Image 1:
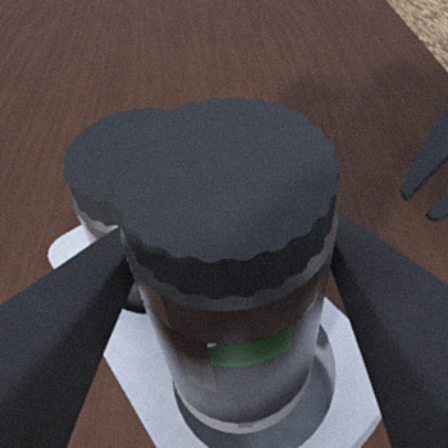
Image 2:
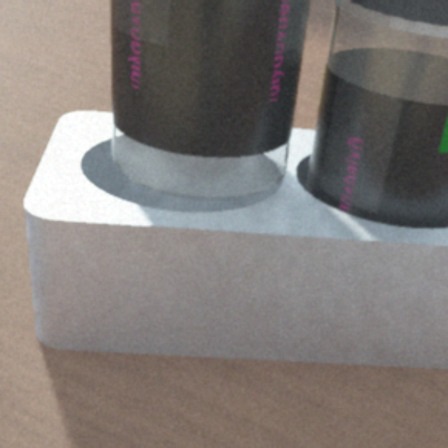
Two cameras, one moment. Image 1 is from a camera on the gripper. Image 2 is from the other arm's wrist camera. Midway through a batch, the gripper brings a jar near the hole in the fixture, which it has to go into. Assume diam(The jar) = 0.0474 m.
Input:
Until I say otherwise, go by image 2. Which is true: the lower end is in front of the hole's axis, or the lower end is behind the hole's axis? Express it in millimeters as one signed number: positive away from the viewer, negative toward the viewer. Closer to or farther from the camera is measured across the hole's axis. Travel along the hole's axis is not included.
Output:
1.4
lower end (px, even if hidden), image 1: (242, 354)
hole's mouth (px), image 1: (254, 362)
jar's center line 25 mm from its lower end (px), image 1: (239, 320)
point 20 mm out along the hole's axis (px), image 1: (252, 336)
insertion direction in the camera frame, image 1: [0.01, 0.74, 0.67]
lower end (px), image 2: (200, 166)
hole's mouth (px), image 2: (182, 167)
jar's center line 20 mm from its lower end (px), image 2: (205, 92)
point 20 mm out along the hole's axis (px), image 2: (186, 92)
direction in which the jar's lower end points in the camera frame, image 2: [-0.10, 0.79, 0.61]
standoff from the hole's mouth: 0.1 mm
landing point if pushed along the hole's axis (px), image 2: (200, 166)
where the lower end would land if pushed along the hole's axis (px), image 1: (242, 354)
